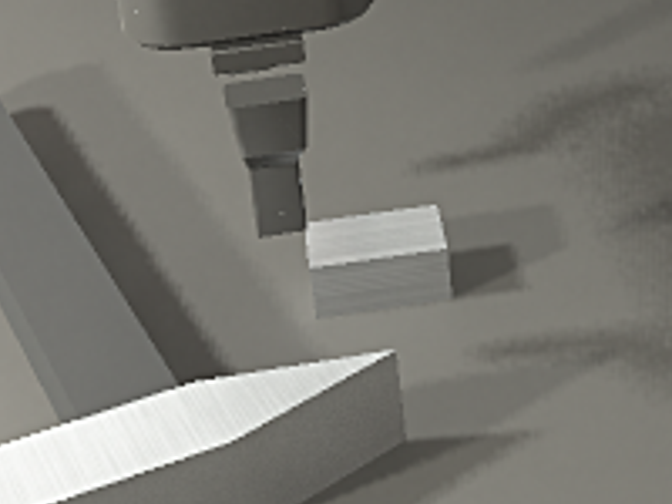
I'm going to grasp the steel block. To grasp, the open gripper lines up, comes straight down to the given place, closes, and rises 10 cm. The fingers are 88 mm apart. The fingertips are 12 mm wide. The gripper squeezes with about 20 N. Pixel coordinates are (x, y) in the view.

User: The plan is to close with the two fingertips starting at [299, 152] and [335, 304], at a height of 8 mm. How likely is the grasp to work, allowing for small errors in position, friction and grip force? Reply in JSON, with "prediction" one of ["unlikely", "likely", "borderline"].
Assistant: {"prediction": "borderline"}
